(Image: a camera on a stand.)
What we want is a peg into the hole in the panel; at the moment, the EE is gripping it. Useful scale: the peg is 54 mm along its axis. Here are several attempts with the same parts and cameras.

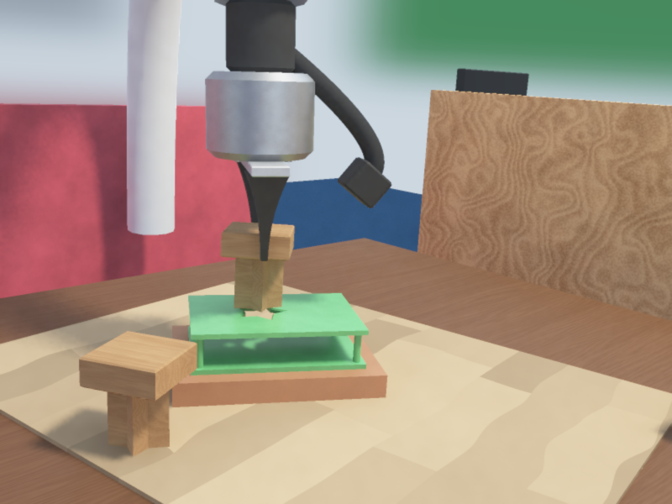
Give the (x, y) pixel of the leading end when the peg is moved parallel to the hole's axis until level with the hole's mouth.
(256, 309)

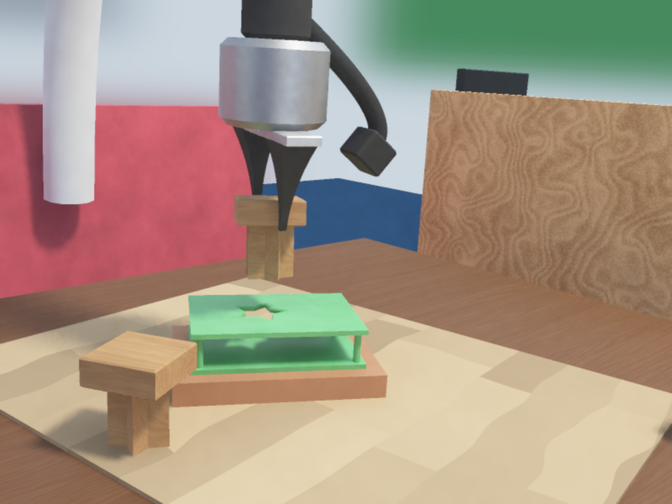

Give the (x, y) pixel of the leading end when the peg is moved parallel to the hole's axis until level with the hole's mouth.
(266, 309)
